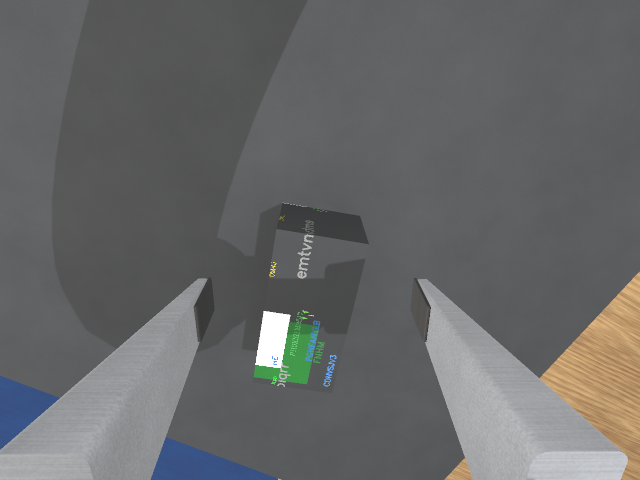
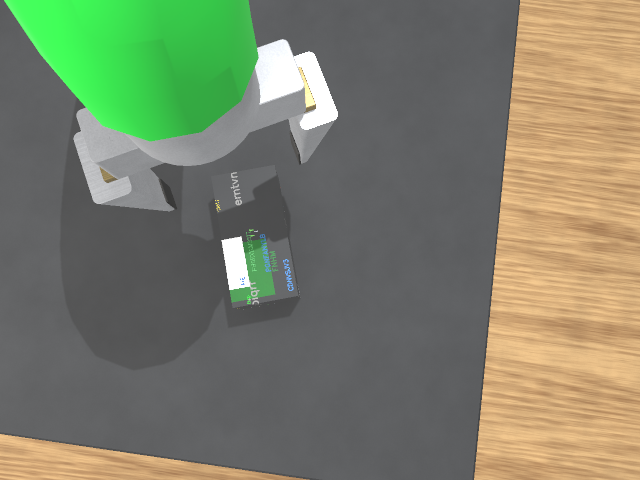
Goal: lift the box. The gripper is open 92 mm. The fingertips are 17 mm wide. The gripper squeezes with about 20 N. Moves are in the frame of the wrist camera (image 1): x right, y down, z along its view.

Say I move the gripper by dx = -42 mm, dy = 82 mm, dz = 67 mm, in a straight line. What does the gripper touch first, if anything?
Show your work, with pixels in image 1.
Path of the gripper's tip: [312, 293] to [247, 410]
Height above the table: 85 mm to 54 mm
Nothing is in the way.
Answer: Nothing

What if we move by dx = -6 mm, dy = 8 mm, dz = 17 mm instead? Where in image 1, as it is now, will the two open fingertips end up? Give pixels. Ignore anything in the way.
[210, 304] and [392, 305]

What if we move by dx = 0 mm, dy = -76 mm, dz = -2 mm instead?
[212, 128] and [412, 130]

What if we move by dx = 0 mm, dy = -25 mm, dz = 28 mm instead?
[227, 239] and [399, 240]

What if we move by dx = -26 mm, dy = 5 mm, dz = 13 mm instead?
[167, 300] and [352, 300]

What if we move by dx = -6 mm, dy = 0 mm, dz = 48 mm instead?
[223, 282] and [382, 283]

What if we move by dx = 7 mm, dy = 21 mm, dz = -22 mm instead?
[217, 350] and [440, 350]

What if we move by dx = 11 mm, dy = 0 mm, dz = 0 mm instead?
[236, 293] and [434, 293]

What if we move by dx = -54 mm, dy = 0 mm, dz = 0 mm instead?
[96, 293] and [296, 293]
